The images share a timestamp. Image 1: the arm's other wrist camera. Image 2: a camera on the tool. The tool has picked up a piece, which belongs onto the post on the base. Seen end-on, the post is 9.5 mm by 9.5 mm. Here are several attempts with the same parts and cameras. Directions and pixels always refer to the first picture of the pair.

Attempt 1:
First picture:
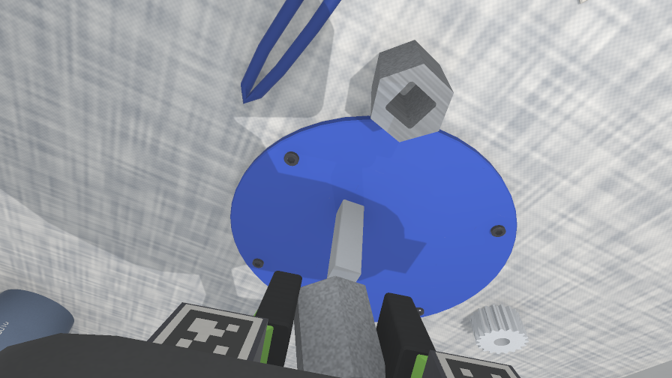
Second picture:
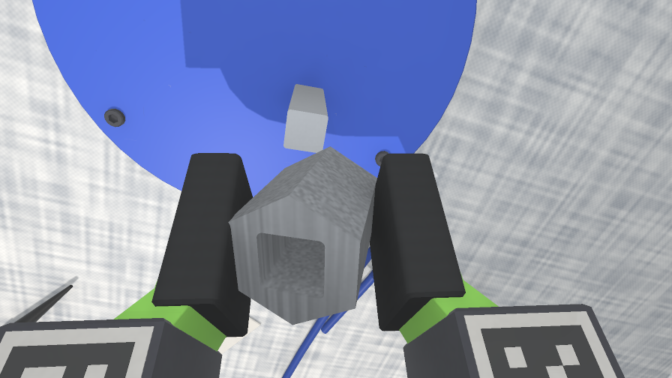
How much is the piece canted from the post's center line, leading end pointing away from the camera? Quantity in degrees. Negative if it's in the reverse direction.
-6
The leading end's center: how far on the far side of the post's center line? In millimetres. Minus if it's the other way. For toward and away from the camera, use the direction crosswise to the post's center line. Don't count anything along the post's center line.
-10.1
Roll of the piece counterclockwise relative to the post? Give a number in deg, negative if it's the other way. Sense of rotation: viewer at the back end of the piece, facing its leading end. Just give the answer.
9

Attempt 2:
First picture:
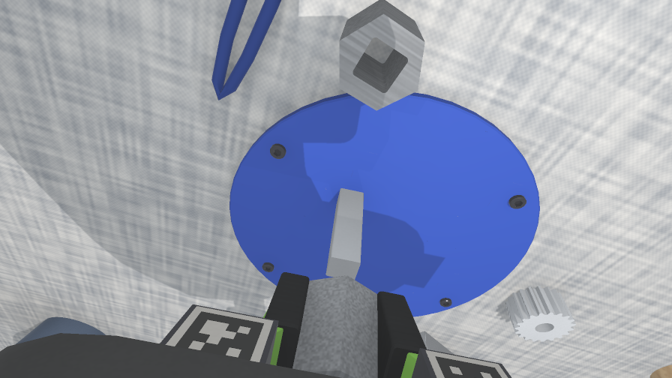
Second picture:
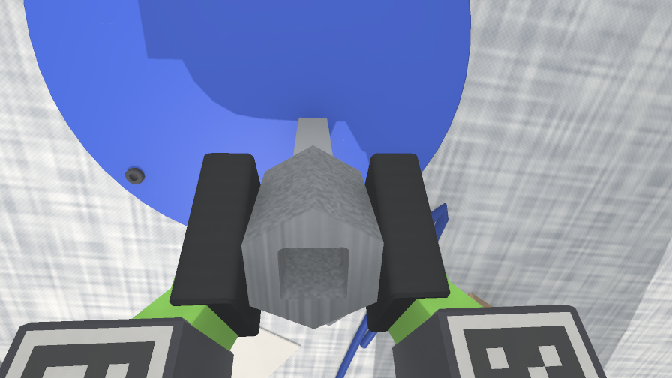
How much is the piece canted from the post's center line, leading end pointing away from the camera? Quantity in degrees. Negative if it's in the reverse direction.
0
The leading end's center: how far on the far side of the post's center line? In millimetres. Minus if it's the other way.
0.0
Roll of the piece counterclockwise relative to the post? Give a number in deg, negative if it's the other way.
0

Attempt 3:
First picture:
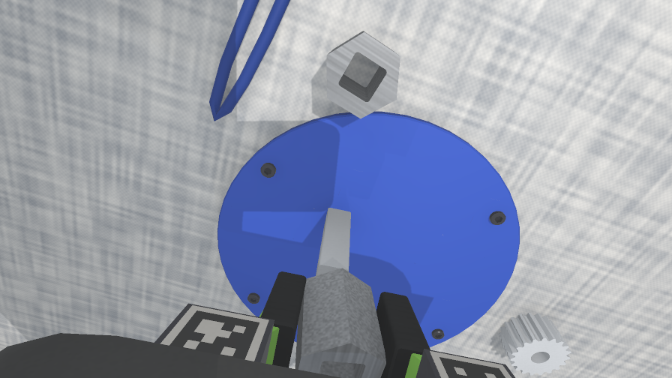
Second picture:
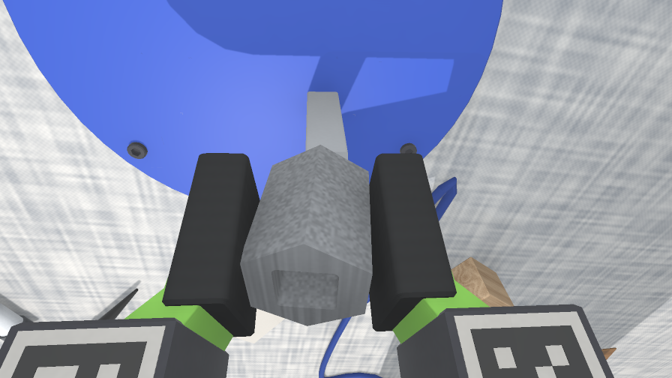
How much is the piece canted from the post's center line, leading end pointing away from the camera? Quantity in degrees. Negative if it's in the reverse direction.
1
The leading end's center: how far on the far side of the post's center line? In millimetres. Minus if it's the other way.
0.3
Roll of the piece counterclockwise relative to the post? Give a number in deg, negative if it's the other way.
0
